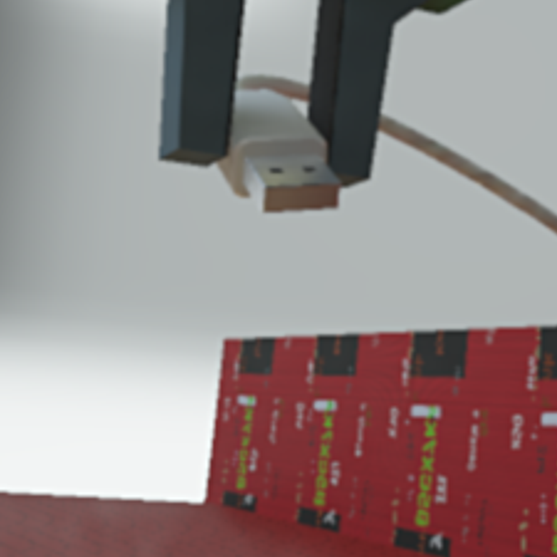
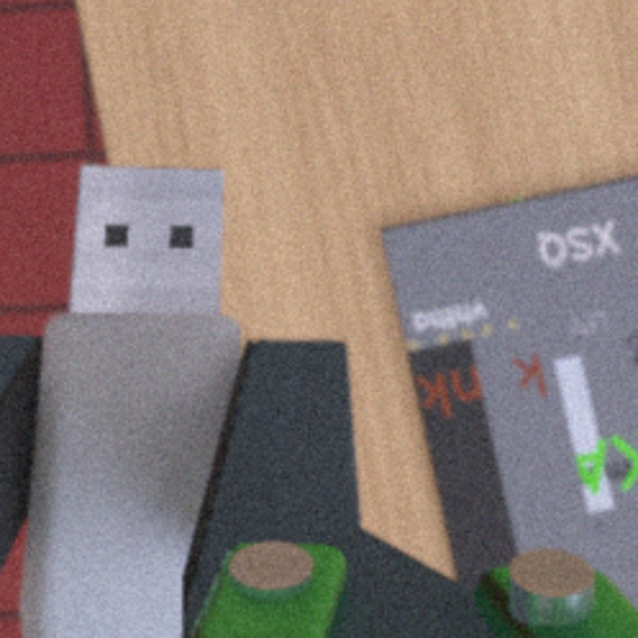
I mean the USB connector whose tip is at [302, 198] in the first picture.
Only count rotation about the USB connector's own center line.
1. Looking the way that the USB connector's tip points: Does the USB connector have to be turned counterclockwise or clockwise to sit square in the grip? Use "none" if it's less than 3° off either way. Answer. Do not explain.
Counterclockwise
